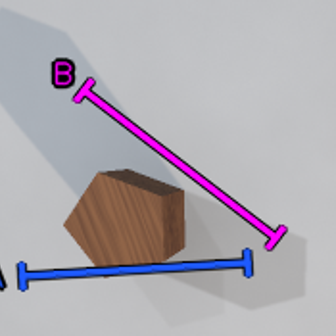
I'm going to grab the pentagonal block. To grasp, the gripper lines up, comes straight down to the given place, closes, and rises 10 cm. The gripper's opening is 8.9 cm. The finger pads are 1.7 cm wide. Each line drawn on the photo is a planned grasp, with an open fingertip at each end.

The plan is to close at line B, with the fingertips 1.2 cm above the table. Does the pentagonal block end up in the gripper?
No
